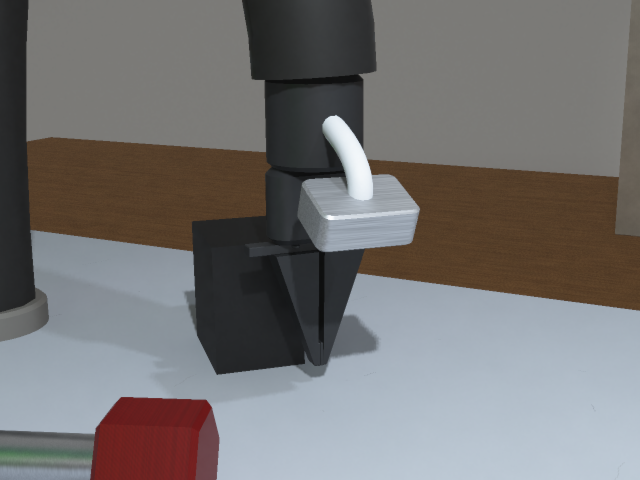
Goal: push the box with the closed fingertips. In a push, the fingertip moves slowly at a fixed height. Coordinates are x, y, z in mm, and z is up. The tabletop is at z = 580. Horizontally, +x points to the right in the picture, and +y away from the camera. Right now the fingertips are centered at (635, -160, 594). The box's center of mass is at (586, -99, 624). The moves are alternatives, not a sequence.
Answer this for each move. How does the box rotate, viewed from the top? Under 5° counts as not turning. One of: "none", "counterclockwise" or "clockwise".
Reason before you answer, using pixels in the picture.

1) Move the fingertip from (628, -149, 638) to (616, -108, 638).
Center of mass: (246, 290)
Path: (306, 291) to (288, 273)
Looking along the push, its line passes 26 mm right of the center of mass.
Pushing on the right turns it counterclockwise.
Answer: counterclockwise

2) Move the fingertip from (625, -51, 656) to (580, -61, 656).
Center of mass: (246, 290)
Path: (302, 228) to (241, 232)
Looking along the push, its line passes 39 mm right of the center of mass.
Pushing on the right turns it counterclockwise.
Answer: counterclockwise
